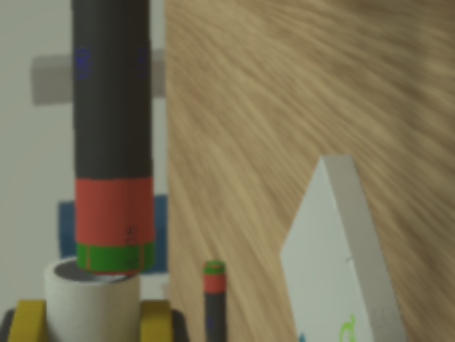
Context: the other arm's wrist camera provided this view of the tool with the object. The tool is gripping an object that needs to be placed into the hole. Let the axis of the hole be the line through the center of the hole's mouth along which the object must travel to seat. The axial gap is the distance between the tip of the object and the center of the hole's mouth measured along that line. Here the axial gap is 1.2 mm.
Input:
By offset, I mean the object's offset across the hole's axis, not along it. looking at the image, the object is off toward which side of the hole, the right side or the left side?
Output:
the right side
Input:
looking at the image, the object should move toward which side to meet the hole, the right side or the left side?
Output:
the left side
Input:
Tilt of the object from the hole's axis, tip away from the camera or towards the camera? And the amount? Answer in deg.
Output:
5.9 deg towards
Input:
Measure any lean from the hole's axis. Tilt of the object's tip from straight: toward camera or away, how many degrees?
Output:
Toward, 5.9°
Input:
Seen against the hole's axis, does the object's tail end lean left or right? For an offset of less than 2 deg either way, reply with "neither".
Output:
neither
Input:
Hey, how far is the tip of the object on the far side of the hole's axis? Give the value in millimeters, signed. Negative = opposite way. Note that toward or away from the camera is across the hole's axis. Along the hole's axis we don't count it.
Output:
-3.3
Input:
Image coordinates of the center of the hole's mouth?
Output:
(92, 269)
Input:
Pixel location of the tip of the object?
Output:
(115, 268)
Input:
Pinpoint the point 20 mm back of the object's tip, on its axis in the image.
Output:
(113, 140)
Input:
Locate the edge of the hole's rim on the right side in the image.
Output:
(131, 268)
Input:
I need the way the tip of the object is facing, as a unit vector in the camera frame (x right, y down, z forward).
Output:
[0.02, 0.99, 0.15]
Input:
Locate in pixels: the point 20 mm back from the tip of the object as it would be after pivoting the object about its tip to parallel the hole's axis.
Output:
(114, 141)
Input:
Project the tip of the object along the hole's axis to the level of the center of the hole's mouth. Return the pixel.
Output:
(116, 275)
